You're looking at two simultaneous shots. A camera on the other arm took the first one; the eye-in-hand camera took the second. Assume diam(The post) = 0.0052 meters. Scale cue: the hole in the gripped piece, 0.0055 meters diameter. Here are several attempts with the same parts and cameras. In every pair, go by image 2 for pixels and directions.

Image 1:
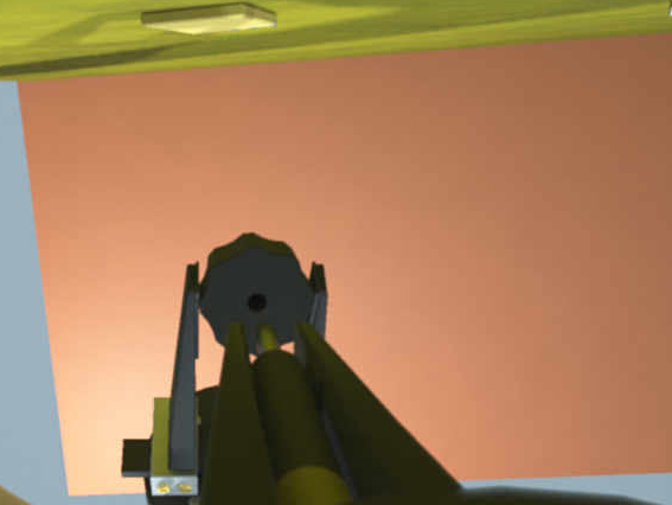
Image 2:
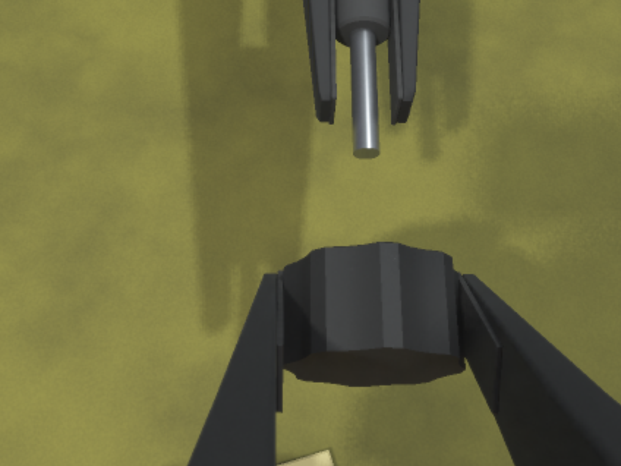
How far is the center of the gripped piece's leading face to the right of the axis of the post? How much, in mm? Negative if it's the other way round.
0.0

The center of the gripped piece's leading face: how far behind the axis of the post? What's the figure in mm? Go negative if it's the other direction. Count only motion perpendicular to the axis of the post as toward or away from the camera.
0.0

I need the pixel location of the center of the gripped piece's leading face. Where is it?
[370, 271]

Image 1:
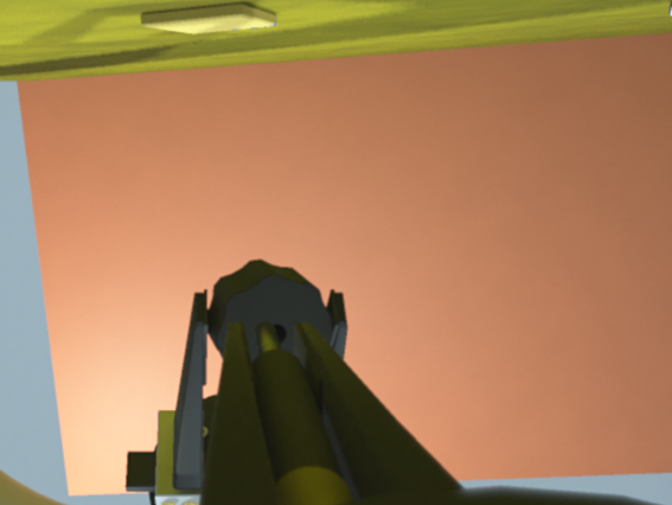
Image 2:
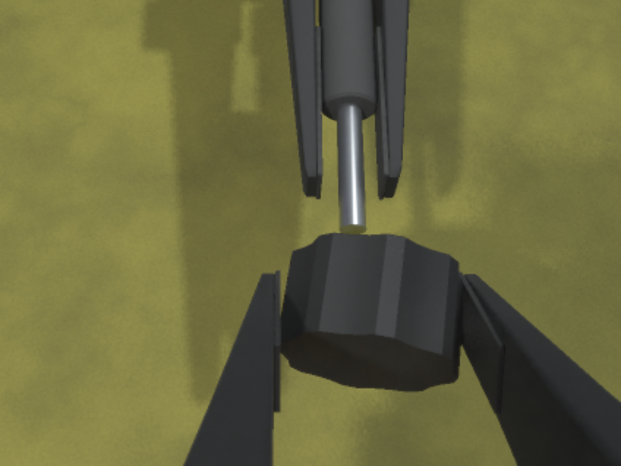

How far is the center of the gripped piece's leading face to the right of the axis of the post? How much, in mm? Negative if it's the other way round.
+4.3

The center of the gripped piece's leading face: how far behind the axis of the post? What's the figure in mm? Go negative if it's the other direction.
-3.8

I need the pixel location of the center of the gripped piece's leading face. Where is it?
[377, 269]

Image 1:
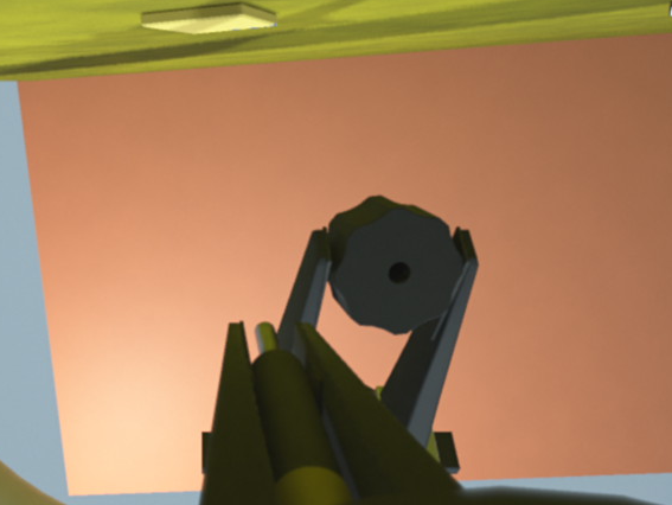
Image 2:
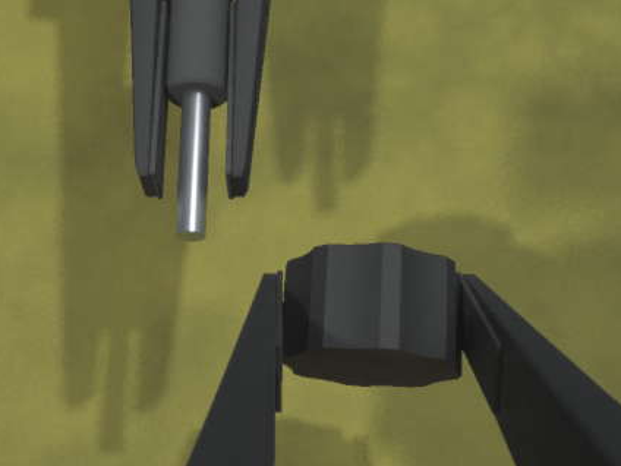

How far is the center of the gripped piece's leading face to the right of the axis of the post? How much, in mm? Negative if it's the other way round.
+31.8

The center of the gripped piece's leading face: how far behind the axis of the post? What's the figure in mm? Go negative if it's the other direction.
+14.6

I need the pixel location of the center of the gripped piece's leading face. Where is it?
[373, 271]

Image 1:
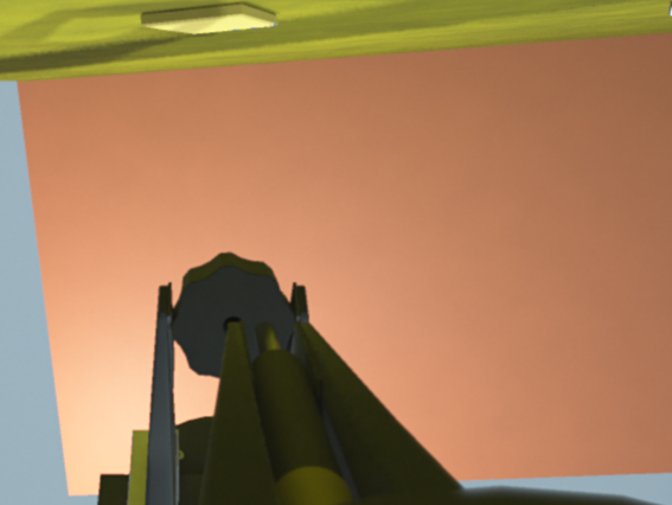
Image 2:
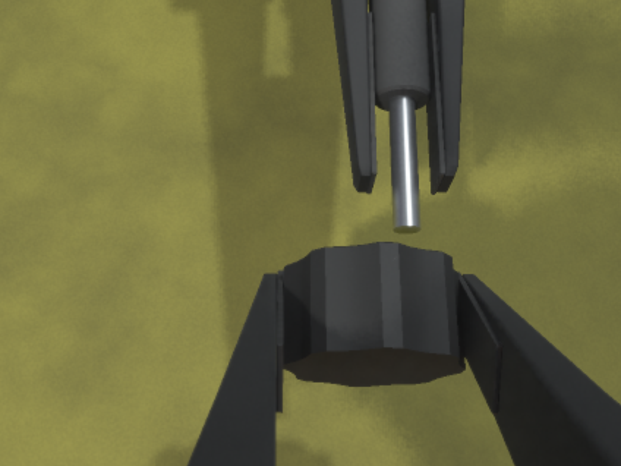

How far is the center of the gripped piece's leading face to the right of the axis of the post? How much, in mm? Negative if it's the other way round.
-6.9

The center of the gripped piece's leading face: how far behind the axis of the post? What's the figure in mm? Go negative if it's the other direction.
-2.5

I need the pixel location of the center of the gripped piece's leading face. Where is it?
[370, 271]

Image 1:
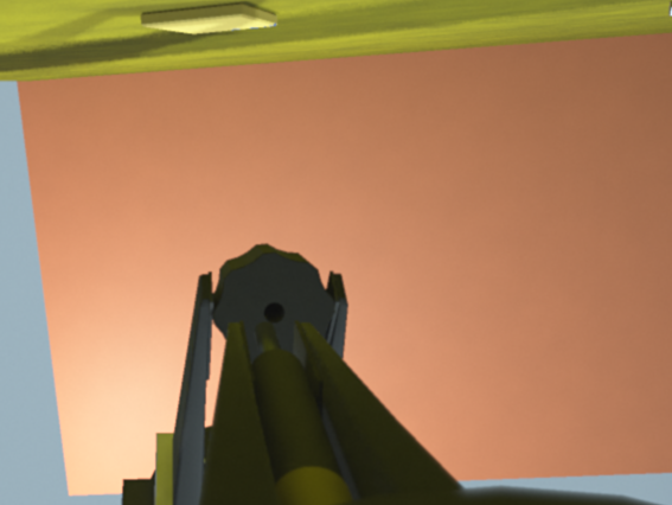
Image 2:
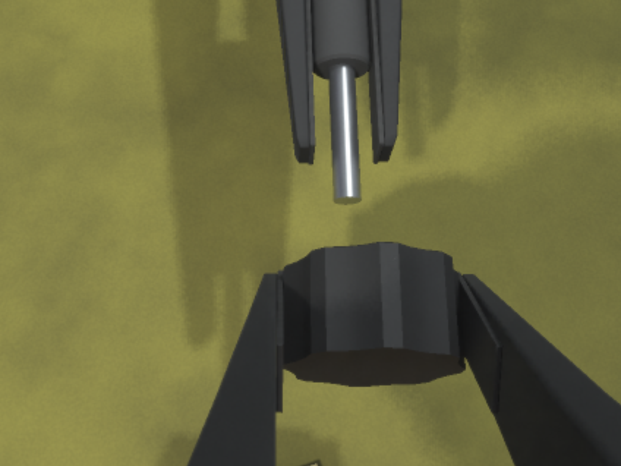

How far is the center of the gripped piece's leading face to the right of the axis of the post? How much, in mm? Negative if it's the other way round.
+3.6

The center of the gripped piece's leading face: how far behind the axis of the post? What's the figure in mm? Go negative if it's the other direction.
+0.8

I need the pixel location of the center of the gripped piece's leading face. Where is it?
[370, 271]
